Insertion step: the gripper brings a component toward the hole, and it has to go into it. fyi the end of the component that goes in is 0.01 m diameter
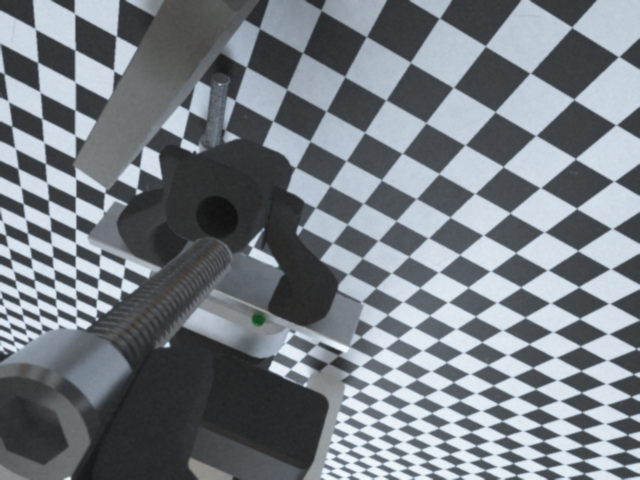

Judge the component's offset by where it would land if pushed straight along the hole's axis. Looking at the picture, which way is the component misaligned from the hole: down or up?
Down
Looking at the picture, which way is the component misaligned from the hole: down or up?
Down
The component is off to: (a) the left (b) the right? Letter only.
b
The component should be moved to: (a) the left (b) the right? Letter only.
a
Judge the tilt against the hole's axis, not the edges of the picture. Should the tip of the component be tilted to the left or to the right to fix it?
The tip should be tilted to the right.
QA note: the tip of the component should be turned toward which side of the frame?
Right
